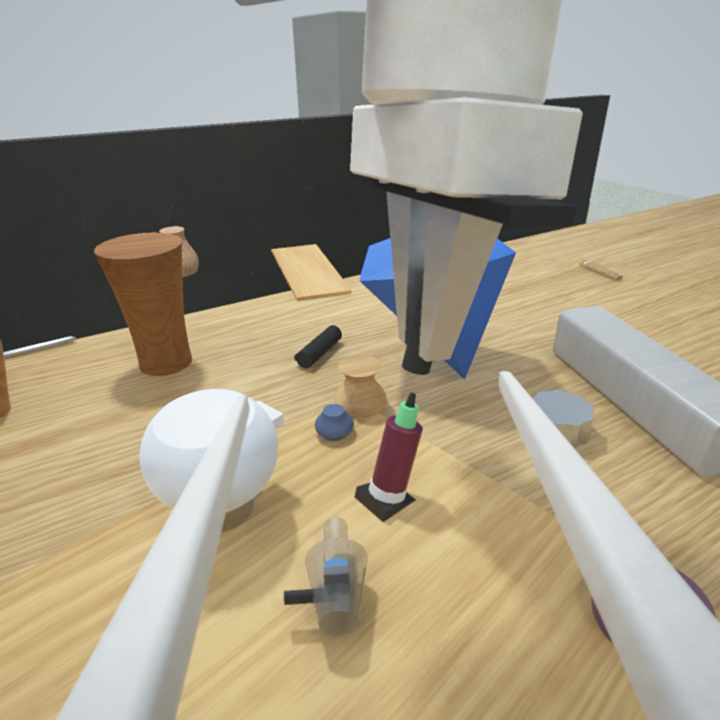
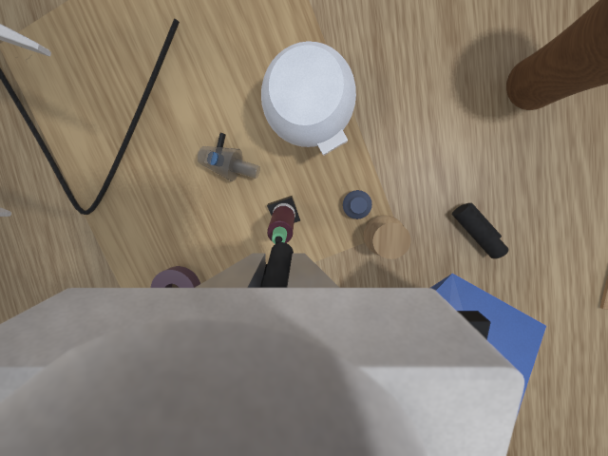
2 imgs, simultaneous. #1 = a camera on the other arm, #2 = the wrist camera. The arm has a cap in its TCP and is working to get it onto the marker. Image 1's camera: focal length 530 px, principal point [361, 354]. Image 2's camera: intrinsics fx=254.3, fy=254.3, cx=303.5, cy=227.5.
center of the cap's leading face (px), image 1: [415, 369]
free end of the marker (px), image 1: [412, 393]
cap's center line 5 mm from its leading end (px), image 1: [418, 359]
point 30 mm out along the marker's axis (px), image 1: [429, 330]
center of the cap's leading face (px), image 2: [282, 252]
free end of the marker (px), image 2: [277, 243]
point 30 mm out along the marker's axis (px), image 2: [272, 271]
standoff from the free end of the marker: 1.03 cm
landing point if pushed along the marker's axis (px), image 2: [283, 243]
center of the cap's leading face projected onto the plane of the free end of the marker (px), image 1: [409, 390]

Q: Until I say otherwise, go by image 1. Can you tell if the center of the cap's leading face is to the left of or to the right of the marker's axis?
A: left

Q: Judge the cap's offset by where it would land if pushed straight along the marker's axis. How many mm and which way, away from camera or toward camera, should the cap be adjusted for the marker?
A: 3.0 mm toward the camera.

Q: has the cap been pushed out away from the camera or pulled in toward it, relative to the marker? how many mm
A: pushed out away from the camera, 3.0 mm
